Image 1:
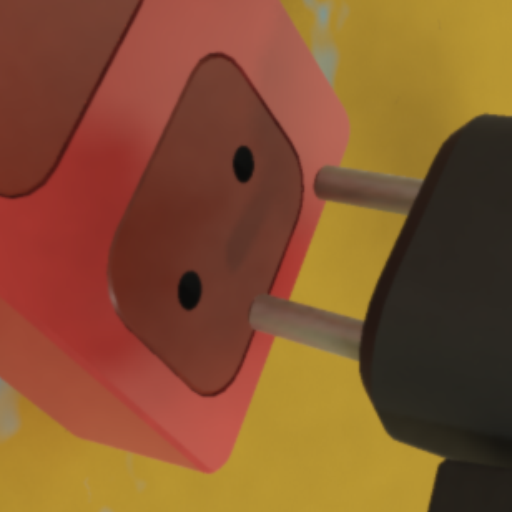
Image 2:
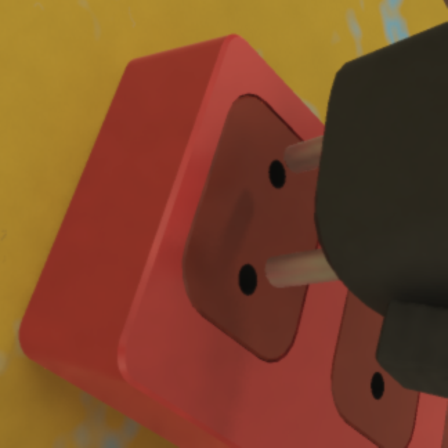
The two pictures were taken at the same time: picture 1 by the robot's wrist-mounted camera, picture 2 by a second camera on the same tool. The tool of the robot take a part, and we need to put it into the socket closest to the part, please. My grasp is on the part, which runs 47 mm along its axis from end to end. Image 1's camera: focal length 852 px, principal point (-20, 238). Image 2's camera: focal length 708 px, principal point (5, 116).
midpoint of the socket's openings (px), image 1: (217, 225)
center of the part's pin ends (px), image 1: (288, 244)
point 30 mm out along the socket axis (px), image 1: (485, 230)
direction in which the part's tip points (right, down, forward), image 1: [-0.70, -0.21, 0.68]
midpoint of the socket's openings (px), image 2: (263, 225)
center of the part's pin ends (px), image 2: (282, 213)
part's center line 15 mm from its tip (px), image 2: (375, 192)
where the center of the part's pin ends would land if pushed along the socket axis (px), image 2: (243, 214)
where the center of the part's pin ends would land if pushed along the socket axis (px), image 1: (238, 242)
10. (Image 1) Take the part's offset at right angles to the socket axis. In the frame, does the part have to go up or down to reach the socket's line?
It has to go up in the frame.
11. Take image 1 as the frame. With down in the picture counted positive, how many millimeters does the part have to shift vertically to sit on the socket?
-2 mm
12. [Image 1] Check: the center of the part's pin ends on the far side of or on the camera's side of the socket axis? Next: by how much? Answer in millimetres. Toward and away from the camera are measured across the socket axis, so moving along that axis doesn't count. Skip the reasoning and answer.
5 mm to the far side
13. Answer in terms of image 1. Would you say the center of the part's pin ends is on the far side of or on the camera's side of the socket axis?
far side
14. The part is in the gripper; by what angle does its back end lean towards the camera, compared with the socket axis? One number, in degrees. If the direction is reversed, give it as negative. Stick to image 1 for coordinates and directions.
-5.4
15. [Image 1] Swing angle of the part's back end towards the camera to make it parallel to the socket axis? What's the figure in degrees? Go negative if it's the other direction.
5.4
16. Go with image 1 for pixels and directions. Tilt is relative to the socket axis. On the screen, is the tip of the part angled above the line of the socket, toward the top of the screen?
Yes
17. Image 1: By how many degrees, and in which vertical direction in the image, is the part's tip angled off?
10.5° up
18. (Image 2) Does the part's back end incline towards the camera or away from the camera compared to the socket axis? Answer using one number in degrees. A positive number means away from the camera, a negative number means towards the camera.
-6.2
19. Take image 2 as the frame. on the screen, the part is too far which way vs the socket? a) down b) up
b
